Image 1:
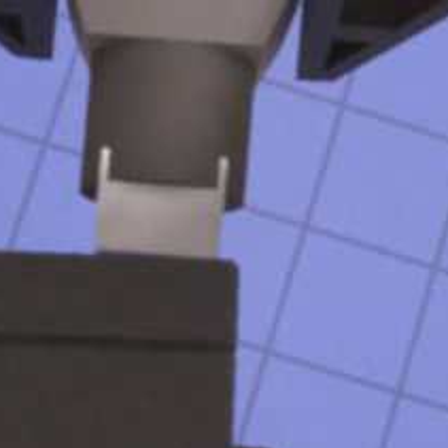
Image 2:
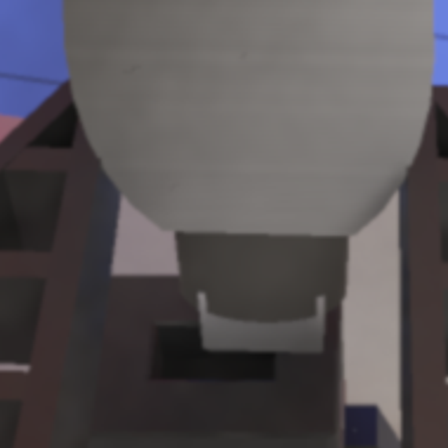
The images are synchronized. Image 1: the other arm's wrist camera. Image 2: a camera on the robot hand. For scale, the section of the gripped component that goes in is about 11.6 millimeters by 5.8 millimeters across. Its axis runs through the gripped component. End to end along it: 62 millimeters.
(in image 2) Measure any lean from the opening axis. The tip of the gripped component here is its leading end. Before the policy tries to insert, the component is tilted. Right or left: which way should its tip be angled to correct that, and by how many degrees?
Right, 2 degrees
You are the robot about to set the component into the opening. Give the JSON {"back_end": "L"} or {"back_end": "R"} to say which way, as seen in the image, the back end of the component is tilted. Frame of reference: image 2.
{"back_end": "R"}
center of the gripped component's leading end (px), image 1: [155, 264]
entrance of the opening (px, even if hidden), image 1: [98, 290]
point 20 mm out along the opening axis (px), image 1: [108, 84]
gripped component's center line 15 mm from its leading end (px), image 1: [169, 110]
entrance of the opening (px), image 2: [213, 350]
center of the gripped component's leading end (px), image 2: [264, 327]
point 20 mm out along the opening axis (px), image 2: [193, 224]
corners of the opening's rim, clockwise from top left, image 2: [155, 323], [276, 324], [273, 378], [149, 377]
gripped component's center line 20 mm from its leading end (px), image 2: [260, 197]
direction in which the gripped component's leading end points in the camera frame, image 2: [-0.01, 0.61, 0.80]
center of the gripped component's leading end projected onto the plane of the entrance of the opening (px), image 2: [266, 344]
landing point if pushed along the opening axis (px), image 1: [154, 295]
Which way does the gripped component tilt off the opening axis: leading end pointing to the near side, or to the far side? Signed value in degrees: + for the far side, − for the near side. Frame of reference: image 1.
0
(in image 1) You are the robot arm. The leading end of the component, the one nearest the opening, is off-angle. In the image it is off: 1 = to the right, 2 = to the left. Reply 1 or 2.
2
